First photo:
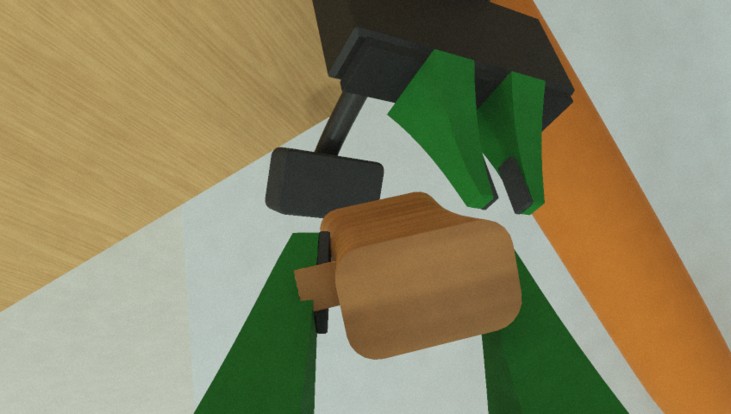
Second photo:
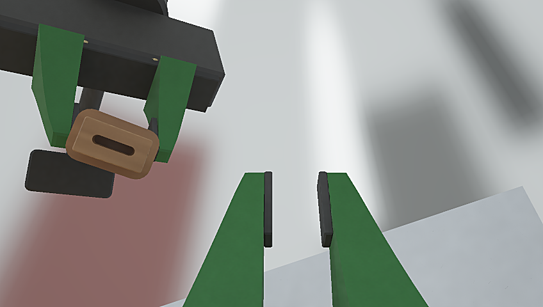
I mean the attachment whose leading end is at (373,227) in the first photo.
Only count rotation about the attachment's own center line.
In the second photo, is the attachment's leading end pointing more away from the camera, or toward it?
toward
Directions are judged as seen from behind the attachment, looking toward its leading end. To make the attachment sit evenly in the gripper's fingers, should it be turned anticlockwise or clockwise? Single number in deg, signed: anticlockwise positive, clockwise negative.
-12
